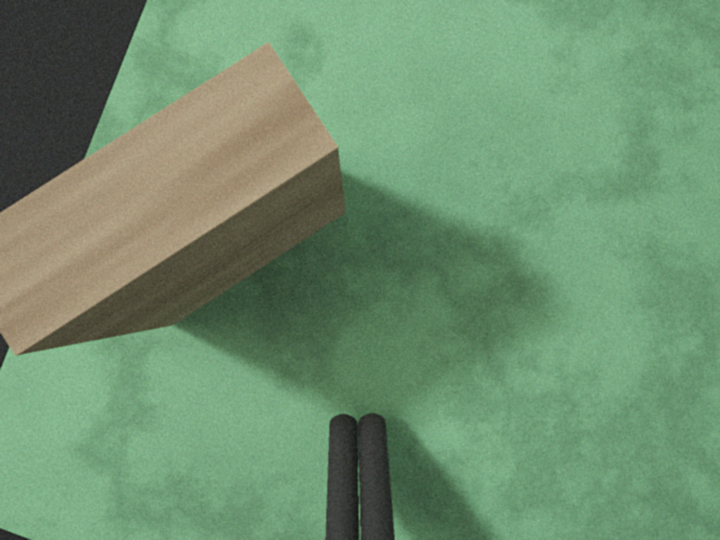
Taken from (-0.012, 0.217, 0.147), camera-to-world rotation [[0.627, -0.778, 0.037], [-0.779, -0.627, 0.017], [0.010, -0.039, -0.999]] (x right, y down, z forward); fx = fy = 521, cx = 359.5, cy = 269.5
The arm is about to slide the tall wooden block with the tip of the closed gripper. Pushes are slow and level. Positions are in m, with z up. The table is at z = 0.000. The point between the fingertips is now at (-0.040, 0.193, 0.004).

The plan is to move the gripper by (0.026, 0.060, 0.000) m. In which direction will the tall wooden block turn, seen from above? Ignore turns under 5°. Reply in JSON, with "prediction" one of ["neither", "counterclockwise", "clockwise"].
{"prediction": "counterclockwise"}
